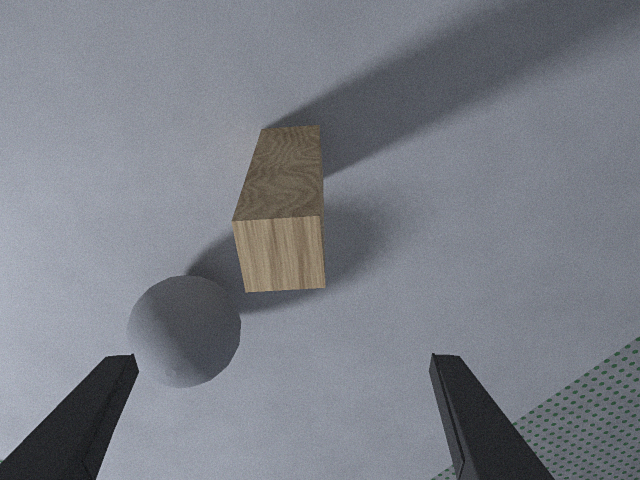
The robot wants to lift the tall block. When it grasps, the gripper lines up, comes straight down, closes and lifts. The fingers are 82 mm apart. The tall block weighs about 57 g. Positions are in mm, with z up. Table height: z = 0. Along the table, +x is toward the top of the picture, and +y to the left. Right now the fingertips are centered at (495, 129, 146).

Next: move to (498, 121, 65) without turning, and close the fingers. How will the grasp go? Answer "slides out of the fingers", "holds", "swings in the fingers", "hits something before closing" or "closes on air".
holds

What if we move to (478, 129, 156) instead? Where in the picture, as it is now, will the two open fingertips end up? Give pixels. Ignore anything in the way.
(136, 430) and (428, 430)

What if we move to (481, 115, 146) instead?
(193, 396) and (470, 395)

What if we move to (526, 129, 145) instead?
(110, 270) and (445, 270)

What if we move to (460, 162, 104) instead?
(108, 344) and (314, 344)

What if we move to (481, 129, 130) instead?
(162, 356) and (414, 355)

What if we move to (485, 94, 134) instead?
(267, 355) and (528, 354)

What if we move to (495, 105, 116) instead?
(238, 293) and (482, 293)

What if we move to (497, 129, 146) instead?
(135, 358) and (430, 357)
